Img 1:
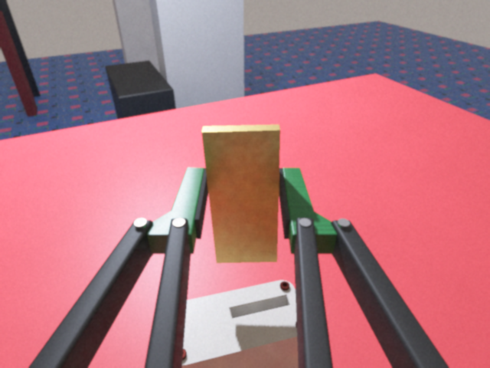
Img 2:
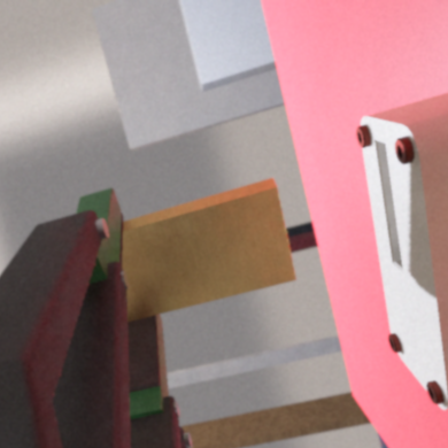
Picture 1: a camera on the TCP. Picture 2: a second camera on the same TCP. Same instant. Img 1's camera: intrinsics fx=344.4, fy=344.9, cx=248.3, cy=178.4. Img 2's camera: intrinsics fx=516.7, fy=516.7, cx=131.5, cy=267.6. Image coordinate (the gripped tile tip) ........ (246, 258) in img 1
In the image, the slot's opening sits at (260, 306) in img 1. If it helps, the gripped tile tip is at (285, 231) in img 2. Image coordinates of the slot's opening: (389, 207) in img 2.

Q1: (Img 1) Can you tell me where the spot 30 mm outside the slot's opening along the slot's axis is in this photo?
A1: (261, 272)
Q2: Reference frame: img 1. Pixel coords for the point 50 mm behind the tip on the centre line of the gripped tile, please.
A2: (243, 188)
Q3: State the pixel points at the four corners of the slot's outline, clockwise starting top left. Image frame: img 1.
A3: (229, 308), (286, 295), (290, 304), (232, 318)
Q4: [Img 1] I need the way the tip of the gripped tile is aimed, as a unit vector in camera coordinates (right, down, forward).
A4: [0.03, 0.83, 0.55]
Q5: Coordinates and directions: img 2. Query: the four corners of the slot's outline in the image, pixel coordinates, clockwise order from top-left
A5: (375, 141), (385, 144), (402, 270), (392, 262)
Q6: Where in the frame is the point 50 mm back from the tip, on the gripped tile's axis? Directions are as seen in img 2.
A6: (132, 272)
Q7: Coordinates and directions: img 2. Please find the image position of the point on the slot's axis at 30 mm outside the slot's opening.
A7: (278, 235)
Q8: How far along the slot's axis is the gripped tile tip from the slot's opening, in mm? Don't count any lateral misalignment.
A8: 25.9 mm
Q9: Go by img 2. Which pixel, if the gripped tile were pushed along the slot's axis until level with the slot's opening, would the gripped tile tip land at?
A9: (371, 208)
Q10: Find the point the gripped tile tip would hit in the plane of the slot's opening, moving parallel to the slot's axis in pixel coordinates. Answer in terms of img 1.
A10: (246, 287)
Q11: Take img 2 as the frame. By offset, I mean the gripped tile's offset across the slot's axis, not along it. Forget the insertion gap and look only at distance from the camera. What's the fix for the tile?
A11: Move it toward the camera.
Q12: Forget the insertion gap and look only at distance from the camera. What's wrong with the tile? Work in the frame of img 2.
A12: Too far from the camera.
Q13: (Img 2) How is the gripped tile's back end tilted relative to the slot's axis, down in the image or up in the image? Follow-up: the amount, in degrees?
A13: Down, 1°
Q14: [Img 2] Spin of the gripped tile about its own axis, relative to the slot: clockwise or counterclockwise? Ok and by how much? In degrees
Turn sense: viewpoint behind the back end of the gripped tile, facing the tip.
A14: Clockwise, 15°
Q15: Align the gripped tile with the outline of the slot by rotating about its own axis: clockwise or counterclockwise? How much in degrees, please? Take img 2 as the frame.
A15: Counterclockwise, 15°
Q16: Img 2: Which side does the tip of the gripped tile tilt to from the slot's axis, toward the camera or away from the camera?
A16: Toward
